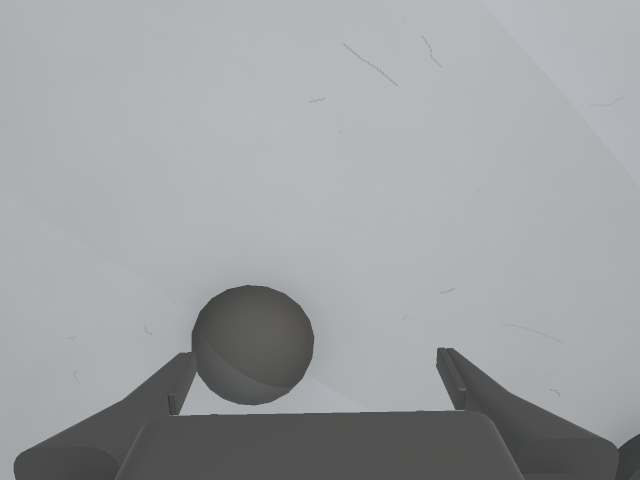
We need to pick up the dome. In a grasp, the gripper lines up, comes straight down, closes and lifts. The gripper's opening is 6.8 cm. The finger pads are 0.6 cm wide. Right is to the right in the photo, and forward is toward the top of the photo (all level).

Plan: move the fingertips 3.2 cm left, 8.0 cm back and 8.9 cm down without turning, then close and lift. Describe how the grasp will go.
It slips out as the fingers close.

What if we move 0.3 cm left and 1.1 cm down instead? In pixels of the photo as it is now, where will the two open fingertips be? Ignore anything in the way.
[195, 342] and [417, 338]

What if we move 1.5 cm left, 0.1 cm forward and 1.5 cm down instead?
[161, 331] and [377, 328]
